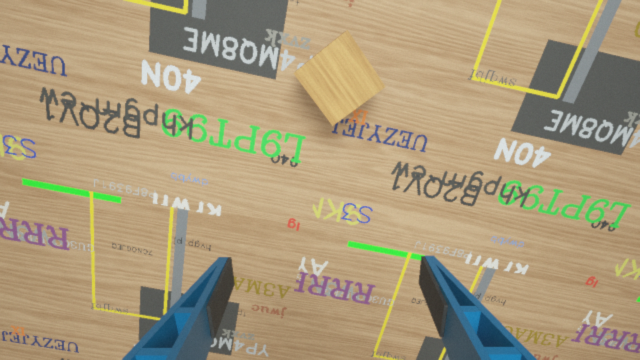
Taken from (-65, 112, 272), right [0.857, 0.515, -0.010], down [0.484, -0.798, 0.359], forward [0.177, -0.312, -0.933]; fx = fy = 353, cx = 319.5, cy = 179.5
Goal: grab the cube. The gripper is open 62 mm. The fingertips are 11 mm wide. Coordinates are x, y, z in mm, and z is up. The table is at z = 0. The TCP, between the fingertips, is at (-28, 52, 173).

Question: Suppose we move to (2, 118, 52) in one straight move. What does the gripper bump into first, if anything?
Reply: Nothing

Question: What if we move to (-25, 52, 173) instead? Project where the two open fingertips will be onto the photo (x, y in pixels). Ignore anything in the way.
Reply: (242, 275) and (427, 273)

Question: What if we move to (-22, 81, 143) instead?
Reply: (298, 178) and (457, 176)

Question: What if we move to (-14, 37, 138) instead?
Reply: (266, 262) and (405, 261)

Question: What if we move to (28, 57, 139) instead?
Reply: (369, 272) and (508, 271)
